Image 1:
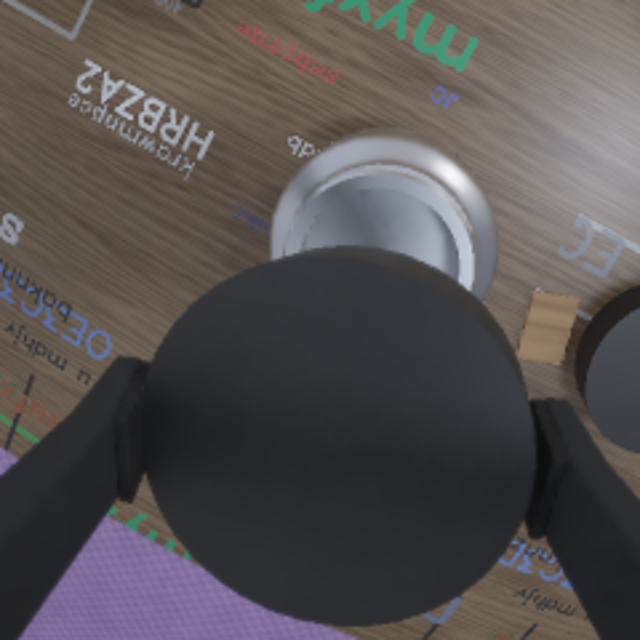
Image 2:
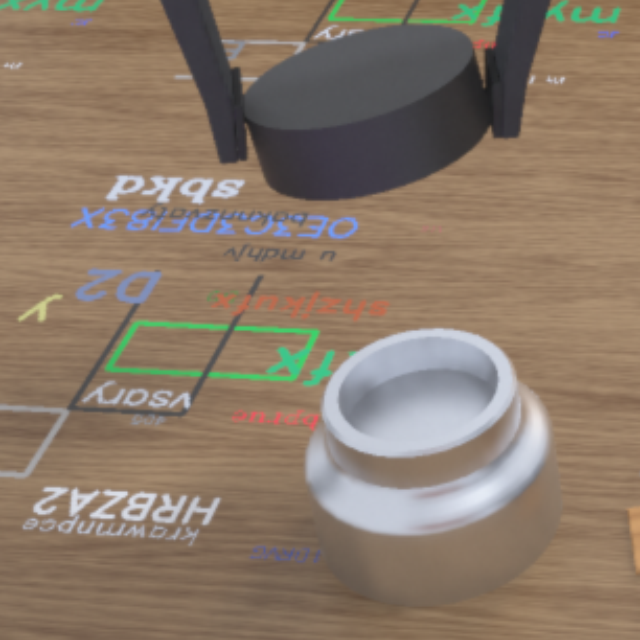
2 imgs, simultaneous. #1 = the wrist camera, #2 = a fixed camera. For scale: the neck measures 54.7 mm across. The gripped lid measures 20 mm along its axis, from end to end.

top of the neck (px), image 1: (378, 267)
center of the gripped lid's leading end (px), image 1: (351, 417)
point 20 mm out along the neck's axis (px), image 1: (374, 288)
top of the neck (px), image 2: (418, 387)
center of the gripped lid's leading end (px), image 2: (378, 143)
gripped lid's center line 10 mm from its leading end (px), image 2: (368, 108)
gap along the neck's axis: 84 mm
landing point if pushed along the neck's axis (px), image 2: (422, 396)
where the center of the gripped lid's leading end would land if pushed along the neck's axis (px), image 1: (379, 282)
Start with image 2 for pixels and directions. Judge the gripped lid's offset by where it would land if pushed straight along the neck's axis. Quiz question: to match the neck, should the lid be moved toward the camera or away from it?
Away from it
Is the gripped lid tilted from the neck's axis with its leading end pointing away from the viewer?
no
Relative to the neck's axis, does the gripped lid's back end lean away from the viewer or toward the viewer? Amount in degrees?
8.0 degrees away
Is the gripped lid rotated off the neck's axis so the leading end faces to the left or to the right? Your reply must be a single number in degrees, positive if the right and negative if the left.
+5.9
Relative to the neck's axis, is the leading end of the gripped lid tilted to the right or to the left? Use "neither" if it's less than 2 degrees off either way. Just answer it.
right
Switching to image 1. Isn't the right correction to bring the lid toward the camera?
Yes
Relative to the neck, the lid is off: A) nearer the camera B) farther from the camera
B
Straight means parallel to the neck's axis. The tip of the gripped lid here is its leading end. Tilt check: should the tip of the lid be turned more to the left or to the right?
left
